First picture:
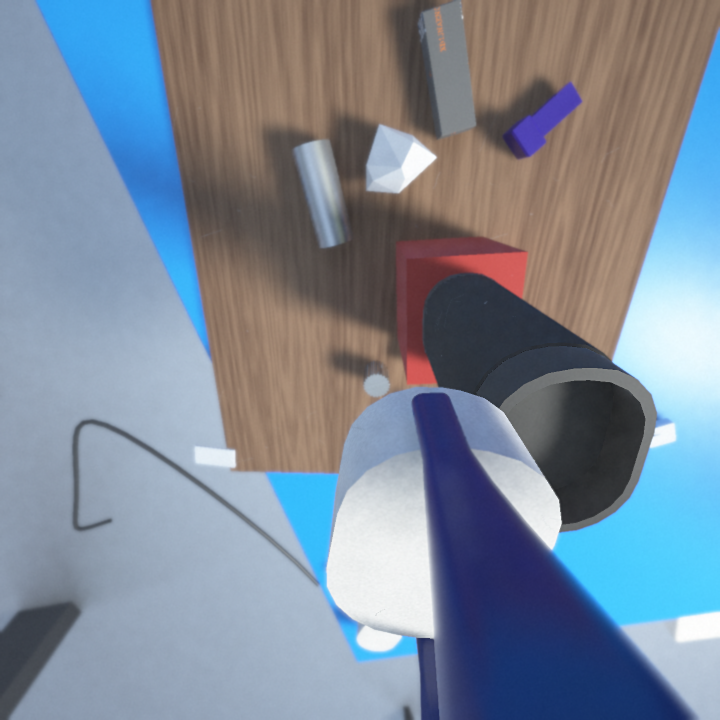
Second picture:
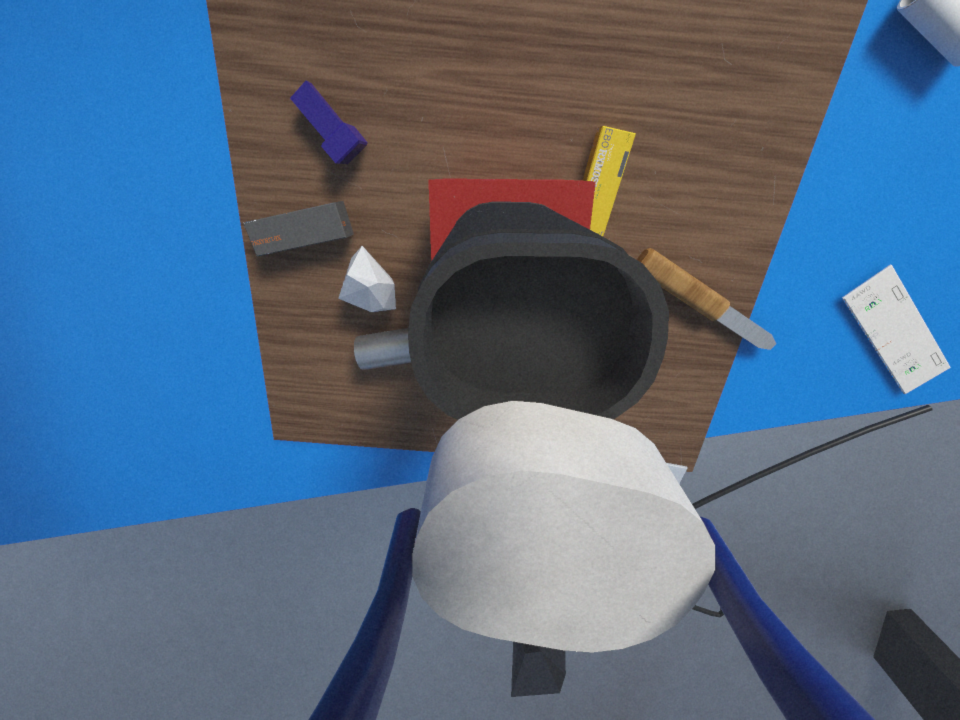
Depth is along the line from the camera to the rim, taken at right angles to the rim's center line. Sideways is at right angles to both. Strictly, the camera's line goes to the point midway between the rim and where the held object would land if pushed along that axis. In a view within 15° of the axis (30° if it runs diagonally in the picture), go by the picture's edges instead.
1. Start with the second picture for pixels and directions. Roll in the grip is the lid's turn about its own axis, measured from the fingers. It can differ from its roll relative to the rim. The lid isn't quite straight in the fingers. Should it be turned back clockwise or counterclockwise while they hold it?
It should be turned back counterclockwise, 13 degrees.
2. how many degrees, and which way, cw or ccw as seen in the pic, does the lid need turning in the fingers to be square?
13° ccw
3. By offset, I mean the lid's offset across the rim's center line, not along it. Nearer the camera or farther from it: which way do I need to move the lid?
Nearer the camera.
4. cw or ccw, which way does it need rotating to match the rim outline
ccw
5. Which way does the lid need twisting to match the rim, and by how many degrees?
Counterclockwise, 13°
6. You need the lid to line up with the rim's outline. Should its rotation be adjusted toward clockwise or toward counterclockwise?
It should be adjusted toward counterclockwise.
